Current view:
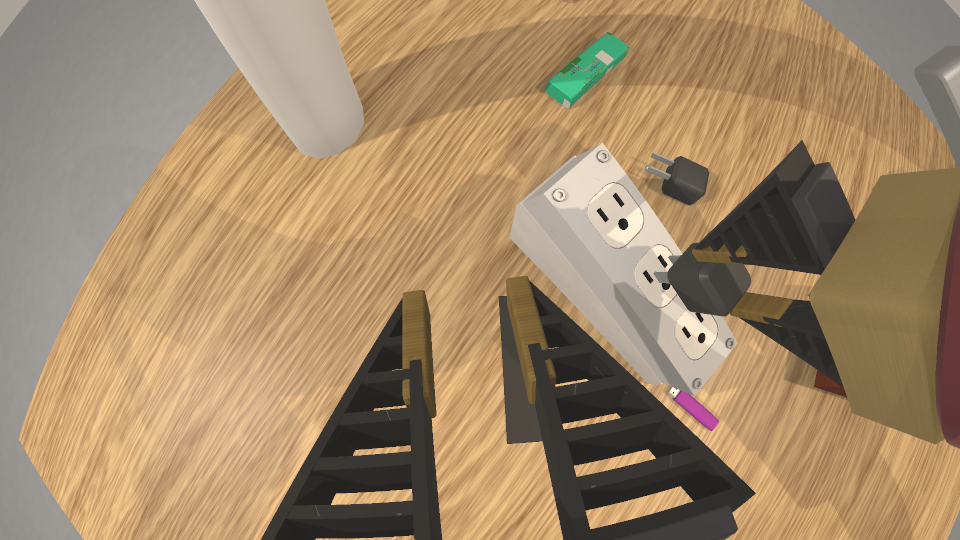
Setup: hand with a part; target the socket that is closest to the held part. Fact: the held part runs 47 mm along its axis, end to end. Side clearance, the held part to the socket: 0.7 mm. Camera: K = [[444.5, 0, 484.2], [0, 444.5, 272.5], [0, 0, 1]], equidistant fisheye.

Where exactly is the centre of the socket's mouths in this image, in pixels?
x=660, y=276
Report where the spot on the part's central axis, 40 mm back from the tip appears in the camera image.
x=720, y=278
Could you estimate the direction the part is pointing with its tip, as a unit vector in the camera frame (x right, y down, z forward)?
[-0.22, -0.01, 0.98]
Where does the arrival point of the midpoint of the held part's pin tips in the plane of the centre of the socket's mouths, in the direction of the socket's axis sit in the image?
x=660, y=276
